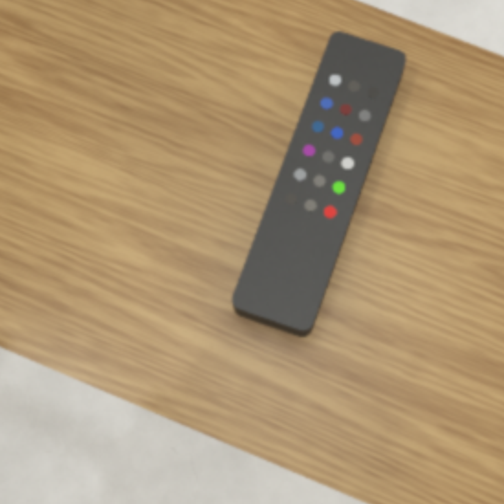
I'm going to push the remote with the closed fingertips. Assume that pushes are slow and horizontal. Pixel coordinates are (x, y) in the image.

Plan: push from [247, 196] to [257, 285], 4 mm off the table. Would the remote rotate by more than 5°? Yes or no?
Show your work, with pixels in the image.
In the image, it goes mostly down.
The center of mass is at [321, 181].
The push's line passes left of the center of mass.
Pushing down, left of the center of mass, turns it counterclockwise.
Answer: Yes
